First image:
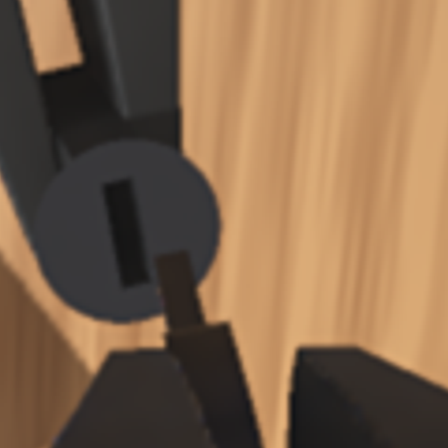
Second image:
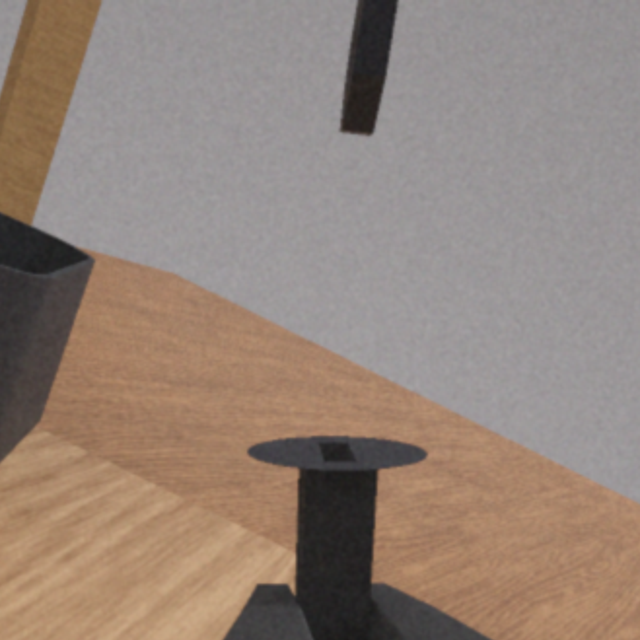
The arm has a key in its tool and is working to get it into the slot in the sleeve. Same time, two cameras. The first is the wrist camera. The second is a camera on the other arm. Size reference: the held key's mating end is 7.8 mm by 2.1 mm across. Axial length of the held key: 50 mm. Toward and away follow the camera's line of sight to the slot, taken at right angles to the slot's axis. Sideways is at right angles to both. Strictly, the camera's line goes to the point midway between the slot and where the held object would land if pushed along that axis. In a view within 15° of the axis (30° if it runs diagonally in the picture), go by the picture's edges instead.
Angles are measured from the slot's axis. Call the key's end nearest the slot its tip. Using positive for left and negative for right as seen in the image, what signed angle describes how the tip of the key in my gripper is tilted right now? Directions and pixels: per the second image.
7°

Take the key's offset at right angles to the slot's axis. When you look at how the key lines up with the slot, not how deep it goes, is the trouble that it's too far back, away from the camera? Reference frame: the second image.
No

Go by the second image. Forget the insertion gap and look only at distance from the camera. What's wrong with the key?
Too close to the camera.

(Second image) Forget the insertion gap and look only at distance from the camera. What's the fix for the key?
Move it away from the camera.
